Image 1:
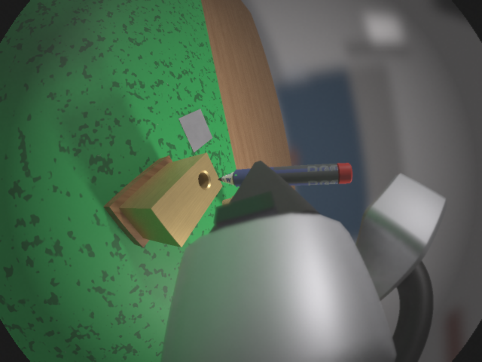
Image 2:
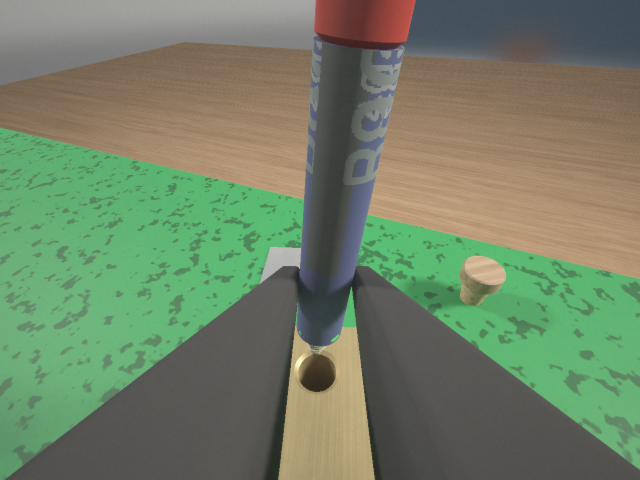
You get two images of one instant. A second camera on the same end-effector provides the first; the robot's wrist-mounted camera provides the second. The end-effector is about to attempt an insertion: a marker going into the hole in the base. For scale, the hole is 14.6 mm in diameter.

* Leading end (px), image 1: (218, 179)
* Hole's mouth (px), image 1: (204, 180)
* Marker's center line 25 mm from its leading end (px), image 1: (247, 177)
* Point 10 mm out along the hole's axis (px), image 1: (213, 178)
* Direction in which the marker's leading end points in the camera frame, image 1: [-0.92, 0.04, 0.38]
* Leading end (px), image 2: (315, 354)
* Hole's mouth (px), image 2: (317, 370)
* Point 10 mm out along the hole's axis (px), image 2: (316, 357)
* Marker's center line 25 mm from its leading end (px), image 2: (321, 309)
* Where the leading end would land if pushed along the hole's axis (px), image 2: (316, 375)
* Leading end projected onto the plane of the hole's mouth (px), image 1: (203, 181)
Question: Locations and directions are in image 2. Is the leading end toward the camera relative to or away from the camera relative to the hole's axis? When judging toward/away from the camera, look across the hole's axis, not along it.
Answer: Toward
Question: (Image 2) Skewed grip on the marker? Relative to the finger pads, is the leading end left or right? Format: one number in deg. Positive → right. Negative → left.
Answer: -6
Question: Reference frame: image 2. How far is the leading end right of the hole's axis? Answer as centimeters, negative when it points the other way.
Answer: -0.03
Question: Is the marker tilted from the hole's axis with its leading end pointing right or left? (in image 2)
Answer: Left
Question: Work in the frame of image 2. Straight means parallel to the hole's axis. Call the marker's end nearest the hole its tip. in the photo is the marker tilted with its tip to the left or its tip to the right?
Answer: left
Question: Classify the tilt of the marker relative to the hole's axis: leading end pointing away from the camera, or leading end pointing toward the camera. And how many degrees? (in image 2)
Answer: 1° toward
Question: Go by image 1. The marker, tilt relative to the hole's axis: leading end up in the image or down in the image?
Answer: Up
